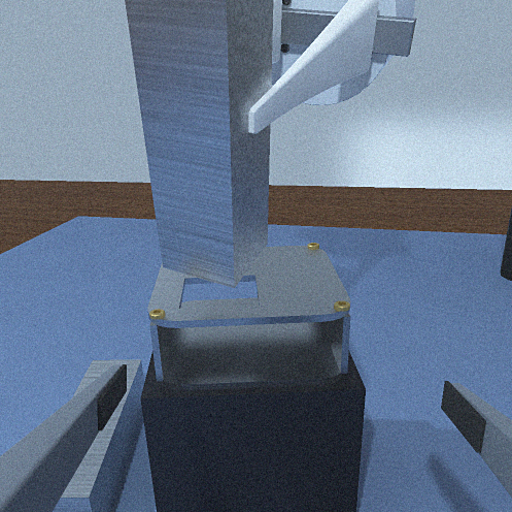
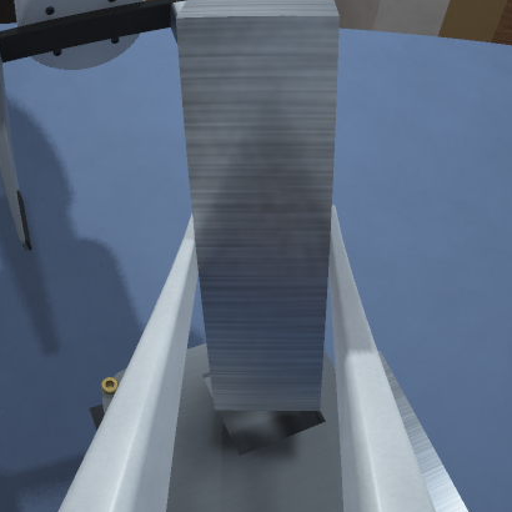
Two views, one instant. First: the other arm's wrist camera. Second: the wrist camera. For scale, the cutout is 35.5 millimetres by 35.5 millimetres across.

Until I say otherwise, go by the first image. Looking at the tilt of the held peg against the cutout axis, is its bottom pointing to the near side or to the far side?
Far side
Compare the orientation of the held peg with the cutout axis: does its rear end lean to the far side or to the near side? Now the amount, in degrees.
Near side, 17 degrees
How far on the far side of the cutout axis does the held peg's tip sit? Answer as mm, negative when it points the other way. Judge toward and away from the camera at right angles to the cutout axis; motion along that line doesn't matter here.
-2
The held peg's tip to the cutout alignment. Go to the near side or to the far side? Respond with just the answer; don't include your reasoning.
Far side
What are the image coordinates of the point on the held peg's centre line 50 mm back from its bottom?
(210, 150)
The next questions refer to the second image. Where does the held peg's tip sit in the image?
(268, 372)
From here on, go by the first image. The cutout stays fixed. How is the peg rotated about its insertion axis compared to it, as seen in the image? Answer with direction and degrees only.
clockwise 27 degrees
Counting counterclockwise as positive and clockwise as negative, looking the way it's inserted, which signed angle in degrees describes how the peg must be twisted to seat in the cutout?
27°
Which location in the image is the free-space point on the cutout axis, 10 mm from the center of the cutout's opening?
(218, 270)
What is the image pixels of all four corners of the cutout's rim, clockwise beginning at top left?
(184, 278), (255, 275), (259, 304), (178, 308)
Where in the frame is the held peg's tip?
(216, 255)
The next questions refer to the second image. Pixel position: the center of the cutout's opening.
(263, 398)
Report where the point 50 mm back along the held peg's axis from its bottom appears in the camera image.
(265, 261)
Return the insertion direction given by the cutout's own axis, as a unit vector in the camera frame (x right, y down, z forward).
[-0.13, 0.66, 0.74]
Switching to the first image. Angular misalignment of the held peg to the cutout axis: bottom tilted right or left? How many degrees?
0 degrees
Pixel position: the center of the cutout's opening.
(219, 290)
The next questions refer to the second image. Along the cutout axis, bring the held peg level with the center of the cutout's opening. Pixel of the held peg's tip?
(262, 393)
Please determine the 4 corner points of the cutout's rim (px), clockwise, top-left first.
(202, 374), (284, 346), (325, 421), (239, 455)
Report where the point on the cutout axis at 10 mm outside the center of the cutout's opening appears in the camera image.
(266, 387)
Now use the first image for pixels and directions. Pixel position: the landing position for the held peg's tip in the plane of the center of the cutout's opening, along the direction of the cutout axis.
(218, 292)
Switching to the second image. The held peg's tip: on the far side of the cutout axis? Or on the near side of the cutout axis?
Far side
